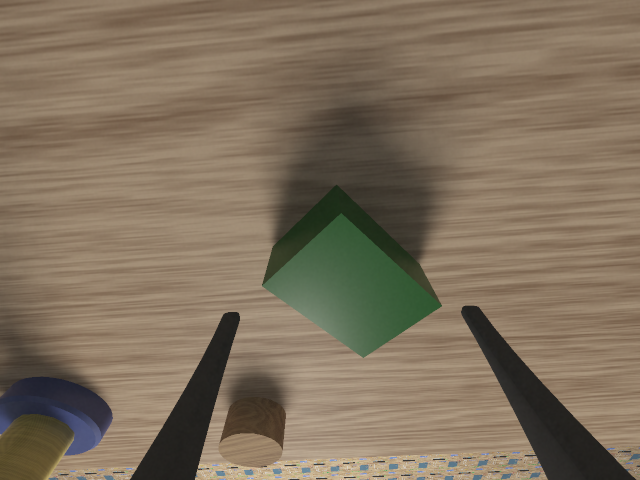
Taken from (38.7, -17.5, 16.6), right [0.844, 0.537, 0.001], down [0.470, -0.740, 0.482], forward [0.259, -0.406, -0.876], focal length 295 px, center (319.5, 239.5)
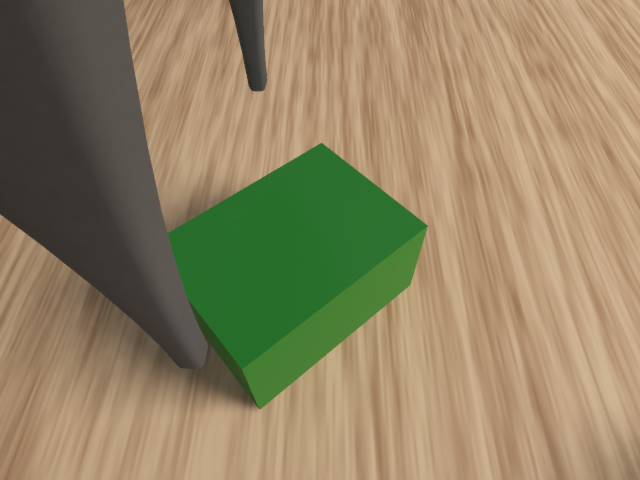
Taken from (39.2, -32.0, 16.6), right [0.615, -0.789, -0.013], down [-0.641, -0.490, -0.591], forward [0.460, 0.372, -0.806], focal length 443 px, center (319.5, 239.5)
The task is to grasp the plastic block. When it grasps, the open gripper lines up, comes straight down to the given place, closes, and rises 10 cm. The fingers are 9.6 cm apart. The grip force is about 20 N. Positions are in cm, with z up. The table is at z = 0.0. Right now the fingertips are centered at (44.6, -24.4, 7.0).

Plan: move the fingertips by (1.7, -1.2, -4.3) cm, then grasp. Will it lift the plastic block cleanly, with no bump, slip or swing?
Yes.
